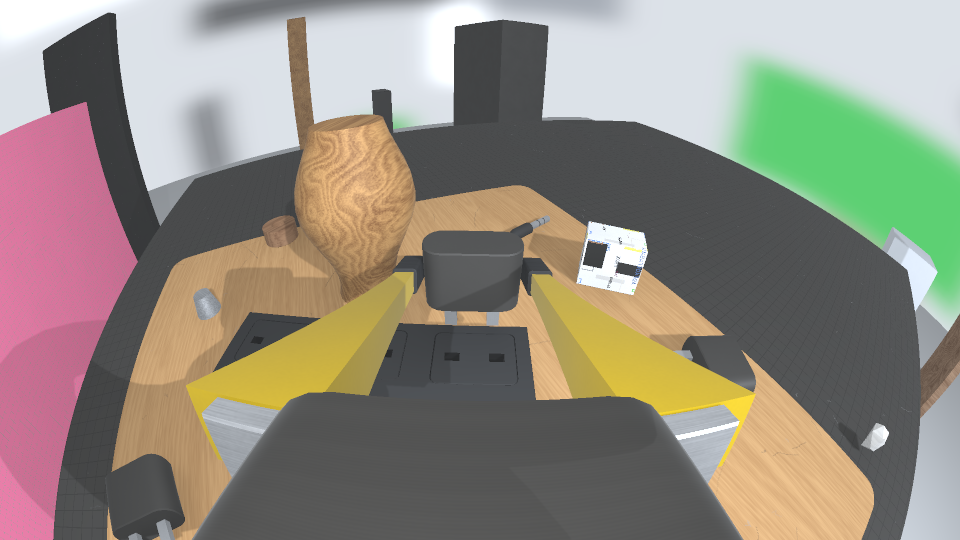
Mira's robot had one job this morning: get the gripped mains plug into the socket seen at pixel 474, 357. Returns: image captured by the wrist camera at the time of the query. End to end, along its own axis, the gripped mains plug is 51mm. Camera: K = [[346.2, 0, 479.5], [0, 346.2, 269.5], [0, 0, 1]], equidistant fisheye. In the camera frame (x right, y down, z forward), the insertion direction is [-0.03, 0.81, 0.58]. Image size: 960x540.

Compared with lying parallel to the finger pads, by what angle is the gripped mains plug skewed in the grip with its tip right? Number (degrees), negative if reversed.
0
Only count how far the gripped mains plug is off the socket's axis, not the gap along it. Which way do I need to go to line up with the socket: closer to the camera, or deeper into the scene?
Closer to the camera.
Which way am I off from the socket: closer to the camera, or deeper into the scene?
Deeper into the scene.
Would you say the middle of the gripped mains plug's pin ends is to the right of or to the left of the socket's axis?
left
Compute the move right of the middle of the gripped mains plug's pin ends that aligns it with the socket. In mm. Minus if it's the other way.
2
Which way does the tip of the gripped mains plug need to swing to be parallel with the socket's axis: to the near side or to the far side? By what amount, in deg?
0°
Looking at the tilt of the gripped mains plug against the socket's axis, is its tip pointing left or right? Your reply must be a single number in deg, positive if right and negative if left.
0
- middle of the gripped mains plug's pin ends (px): (471, 323)
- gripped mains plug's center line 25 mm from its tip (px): (472, 286)
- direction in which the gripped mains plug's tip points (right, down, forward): [-0.03, 0.81, 0.58]
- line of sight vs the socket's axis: 40°
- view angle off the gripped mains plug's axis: 46°
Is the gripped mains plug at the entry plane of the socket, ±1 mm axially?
yes
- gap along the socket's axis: 0 mm
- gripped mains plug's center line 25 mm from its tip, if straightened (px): (472, 286)
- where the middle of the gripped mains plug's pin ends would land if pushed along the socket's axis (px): (471, 323)
